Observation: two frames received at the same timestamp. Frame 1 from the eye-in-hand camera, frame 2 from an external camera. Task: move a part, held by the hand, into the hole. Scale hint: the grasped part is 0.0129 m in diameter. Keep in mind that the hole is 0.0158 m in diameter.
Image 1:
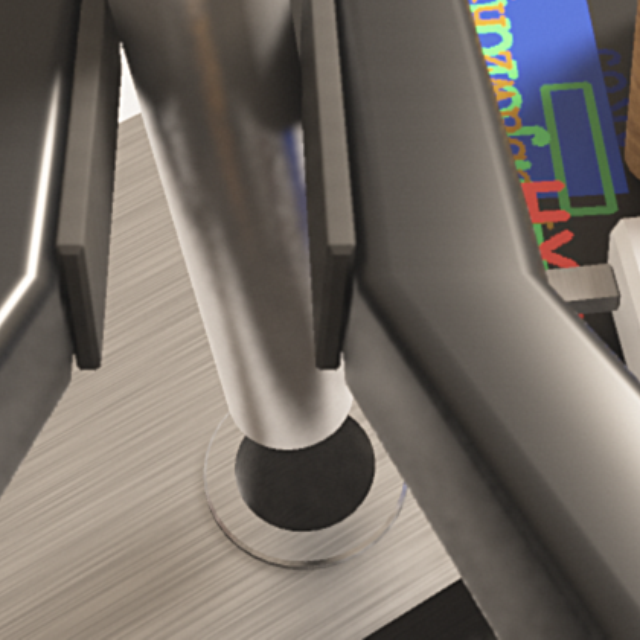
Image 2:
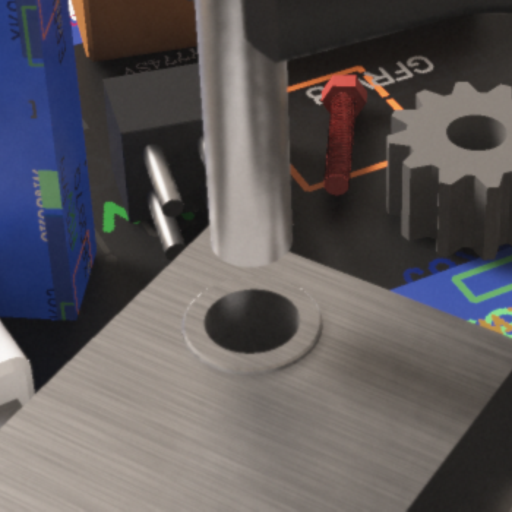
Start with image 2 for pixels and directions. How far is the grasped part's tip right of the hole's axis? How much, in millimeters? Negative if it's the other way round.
0.6

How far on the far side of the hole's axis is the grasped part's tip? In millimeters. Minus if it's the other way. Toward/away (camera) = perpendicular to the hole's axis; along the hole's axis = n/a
0.7

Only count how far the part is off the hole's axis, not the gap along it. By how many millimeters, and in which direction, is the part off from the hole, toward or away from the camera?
0.7 mm away from the camera
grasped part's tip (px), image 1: (290, 391)
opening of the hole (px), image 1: (304, 464)
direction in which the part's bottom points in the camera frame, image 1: [0.17, 0.70, 0.69]
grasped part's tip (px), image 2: (251, 240)
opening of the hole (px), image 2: (252, 320)
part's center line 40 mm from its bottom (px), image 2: (241, 28)
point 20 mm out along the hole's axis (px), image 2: (247, 226)
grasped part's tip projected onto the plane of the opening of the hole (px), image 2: (255, 317)
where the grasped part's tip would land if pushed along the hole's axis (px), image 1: (308, 471)

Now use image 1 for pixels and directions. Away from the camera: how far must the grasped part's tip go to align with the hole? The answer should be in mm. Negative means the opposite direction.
0.9
